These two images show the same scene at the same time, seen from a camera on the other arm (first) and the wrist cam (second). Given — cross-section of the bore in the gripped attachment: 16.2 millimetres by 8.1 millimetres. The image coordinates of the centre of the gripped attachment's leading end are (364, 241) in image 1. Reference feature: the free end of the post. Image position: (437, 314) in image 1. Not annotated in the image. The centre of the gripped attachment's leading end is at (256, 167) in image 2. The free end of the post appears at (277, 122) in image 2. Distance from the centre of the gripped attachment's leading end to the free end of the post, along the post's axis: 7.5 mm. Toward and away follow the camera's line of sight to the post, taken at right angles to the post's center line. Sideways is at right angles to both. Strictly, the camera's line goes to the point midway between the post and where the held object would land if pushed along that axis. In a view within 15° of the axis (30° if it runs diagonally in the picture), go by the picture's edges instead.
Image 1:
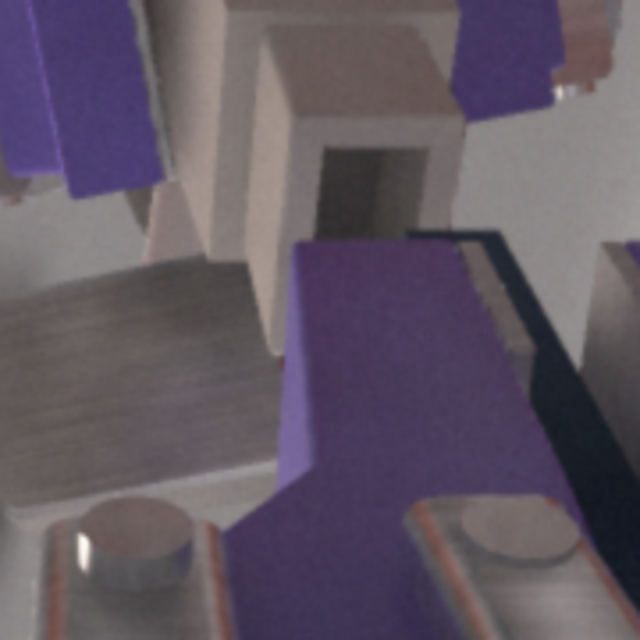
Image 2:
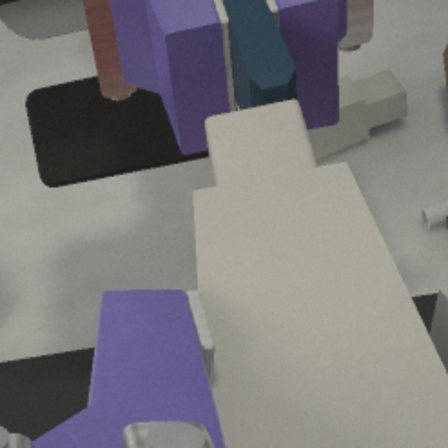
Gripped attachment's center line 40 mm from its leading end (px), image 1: (293, 42)
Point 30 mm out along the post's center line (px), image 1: (375, 168)
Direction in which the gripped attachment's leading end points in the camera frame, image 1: [0.03, 0.54, -0.84]
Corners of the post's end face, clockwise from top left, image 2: (262, 89), (287, 83), (291, 153), (267, 158)
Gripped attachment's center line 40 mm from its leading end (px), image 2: (301, 365)
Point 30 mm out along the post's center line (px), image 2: (318, 233)
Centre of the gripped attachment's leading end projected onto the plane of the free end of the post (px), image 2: (248, 143)
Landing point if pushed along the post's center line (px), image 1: (379, 281)
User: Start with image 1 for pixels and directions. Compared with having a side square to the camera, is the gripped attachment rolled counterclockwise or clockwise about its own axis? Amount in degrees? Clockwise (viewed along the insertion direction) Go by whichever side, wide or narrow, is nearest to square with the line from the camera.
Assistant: Counterclockwise, 23 degrees
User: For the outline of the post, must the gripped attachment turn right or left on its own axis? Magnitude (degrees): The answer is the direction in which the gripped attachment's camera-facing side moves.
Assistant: Left, 1 degree
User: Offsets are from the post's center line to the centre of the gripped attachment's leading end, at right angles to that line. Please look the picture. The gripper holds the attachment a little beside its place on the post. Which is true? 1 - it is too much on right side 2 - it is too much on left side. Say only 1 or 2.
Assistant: 2
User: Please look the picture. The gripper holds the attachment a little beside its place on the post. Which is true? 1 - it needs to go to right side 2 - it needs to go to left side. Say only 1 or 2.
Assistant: 1
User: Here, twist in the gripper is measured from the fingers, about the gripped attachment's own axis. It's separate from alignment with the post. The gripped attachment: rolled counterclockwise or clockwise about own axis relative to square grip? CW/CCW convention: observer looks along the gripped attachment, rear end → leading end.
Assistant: Counterclockwise
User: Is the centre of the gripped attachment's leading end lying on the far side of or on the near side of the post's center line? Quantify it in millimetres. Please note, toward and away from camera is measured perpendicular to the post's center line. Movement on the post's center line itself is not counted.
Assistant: Near side, 4.3 mm
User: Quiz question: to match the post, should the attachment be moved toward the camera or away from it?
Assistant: Away from it
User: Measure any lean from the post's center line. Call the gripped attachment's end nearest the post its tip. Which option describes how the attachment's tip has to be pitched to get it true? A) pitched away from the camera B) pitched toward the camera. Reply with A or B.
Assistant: B
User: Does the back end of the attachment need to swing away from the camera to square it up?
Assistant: Yes
